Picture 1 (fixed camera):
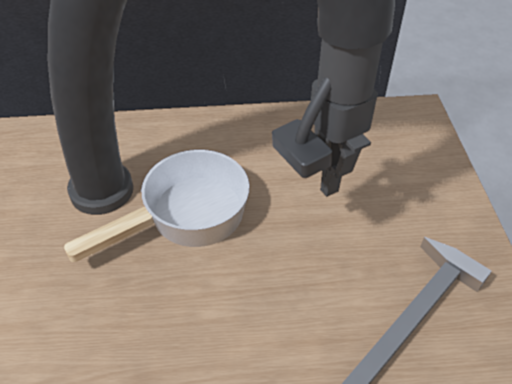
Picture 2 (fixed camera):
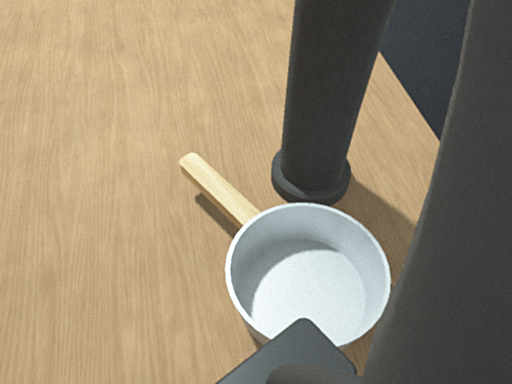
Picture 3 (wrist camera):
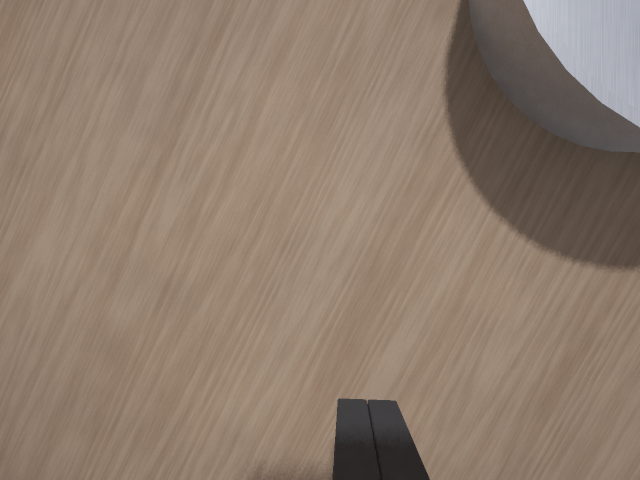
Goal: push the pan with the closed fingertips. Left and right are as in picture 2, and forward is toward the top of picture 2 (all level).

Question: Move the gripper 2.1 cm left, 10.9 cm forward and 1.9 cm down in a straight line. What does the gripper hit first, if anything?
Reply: The pan
